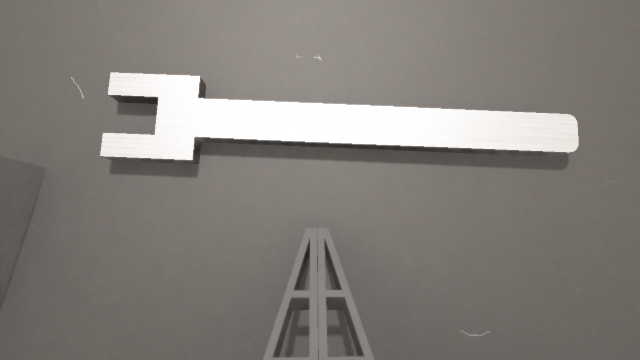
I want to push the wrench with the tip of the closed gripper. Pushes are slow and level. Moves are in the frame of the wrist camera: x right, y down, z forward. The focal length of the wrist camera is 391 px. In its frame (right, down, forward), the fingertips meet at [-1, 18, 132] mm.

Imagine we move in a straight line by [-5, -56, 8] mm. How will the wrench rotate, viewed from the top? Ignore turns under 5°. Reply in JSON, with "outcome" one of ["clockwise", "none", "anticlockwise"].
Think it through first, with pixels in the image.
The push goes from [317, 234] to [303, 75].
In the image, it goes mostly up.
The center of mass is at [319, 125].
The push's line passes left of the center of mass.
Pushing up, left of the center of mass, turns it clockwise.
Answer: {"outcome": "clockwise"}
